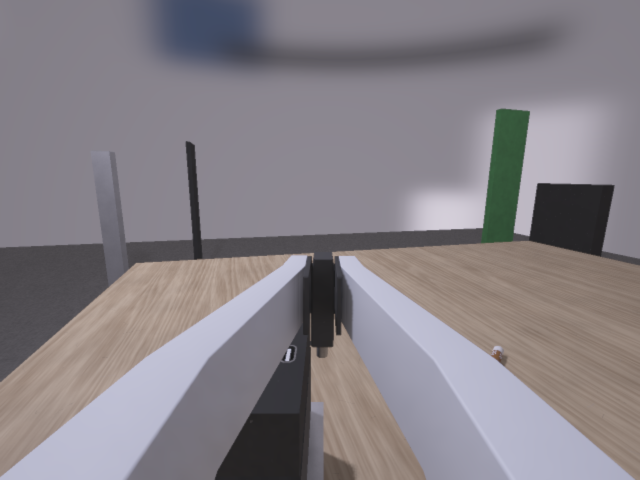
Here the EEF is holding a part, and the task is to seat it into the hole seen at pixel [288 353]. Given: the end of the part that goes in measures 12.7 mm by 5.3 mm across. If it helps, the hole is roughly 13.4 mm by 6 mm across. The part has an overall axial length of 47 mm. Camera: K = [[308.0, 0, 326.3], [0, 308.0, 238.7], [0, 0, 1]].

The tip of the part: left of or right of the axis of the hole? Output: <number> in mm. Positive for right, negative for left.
16
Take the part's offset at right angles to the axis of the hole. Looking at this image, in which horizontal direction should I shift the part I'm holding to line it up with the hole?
To the left.
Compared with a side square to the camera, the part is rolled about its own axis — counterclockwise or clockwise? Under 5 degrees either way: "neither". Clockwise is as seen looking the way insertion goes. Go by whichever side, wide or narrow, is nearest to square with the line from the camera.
neither
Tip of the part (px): (322, 350)
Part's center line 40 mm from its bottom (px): (322, 270)
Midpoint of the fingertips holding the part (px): (322, 279)
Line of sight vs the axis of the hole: 58.3 degrees
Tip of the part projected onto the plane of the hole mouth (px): (322, 353)
